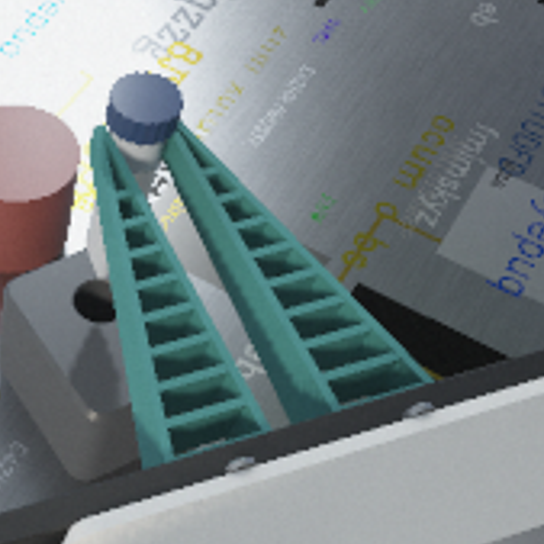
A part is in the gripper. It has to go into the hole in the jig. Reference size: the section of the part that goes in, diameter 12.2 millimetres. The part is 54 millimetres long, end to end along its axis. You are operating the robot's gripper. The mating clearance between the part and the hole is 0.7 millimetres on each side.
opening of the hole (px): (100, 301)
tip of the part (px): (102, 274)
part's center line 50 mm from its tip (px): (143, 111)
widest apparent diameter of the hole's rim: 52 px
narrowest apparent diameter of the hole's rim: 41 px
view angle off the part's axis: 42 degrees
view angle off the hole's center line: 39 degrees
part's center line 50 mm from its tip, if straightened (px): (136, 113)
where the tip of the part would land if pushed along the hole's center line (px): (97, 295)
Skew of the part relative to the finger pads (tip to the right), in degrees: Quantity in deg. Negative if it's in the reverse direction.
-2
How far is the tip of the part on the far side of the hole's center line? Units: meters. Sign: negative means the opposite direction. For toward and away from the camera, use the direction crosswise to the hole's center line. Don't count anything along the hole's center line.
0.0015
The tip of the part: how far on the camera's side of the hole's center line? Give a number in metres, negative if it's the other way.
-0.0015
